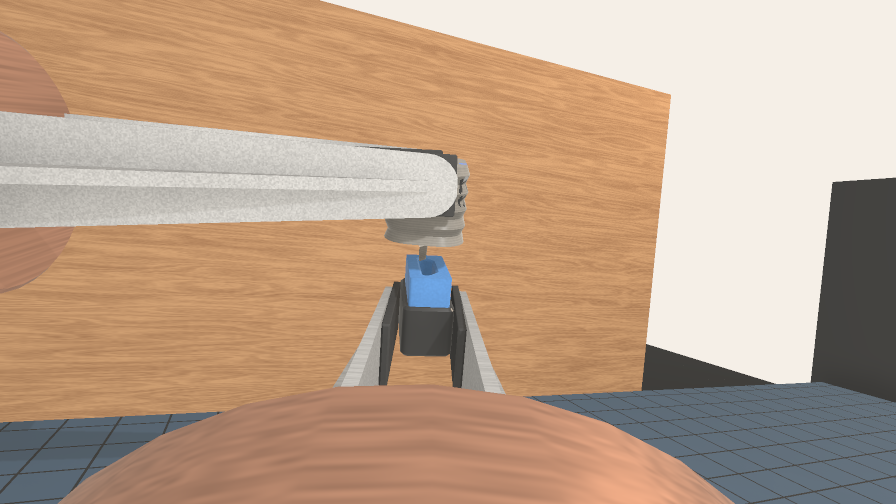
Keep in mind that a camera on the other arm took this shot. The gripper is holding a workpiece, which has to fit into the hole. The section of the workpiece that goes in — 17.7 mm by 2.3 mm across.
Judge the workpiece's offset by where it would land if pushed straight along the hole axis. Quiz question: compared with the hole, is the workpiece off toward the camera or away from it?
Away from it

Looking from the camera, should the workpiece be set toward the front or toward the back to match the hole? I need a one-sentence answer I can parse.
It should be set toward the front.

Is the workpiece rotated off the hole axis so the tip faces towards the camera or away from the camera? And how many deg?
away, 3 deg

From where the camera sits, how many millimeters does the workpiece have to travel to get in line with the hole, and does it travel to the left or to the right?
1.6 mm, to the right

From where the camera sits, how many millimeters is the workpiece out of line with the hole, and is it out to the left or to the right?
1.6 mm, to the left

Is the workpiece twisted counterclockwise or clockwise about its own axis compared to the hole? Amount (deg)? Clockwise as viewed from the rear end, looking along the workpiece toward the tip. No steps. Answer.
clockwise, 7 deg

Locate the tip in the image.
[423, 254]

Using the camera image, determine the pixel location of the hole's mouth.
[427, 265]

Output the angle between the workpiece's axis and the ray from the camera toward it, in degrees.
73 deg

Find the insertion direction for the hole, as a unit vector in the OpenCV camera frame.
[-0.08, 0.97, 0.23]

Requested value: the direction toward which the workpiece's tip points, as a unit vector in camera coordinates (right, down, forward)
[-0.09, 0.96, 0.28]

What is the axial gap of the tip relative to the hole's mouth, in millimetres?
2.2 mm

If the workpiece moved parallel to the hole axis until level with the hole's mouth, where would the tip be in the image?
[422, 261]
